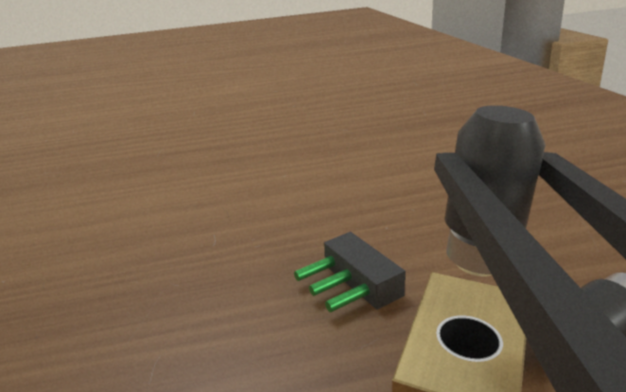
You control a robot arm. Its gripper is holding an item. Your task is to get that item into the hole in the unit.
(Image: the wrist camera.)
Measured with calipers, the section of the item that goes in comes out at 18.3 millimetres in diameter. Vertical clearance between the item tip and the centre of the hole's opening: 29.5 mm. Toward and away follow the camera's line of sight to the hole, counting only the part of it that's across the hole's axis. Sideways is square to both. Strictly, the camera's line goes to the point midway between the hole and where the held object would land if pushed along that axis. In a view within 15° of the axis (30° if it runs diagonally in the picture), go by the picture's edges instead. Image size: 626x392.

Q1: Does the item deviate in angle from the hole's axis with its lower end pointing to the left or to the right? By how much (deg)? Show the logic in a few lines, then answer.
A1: Lower end at (476,263)
30 mm back along its center line: (493,175)
If it were straight, that would be at (484,175)
The difference has a component of 8.4 px to the right
At about 3.84 px/mm, that's 8.4 / 3.84 = 2.2 mm
Its top leans asin(2.2 / 30) = 4° that way, so its lower end points to the left
So: left, 4°
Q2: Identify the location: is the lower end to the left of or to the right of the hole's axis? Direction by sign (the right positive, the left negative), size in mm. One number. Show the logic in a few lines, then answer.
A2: Lower end at (476,263), hole at (469,337)
Gap along the axis ≈ 29.5 mm
Pushed straight in, it lands at (469,337)
Its miss has a component of 0.0 px to the right
Scale that way ≈ 3.31 px/mm
Offset = 0.0 / 3.31 = 0.0 mm
So: 0.0
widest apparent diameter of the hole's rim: 62 px
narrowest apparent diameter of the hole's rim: 39 px
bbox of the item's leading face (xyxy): [454, 251, 498, 276]
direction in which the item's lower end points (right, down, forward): [0.00, 0.92, 0.40]
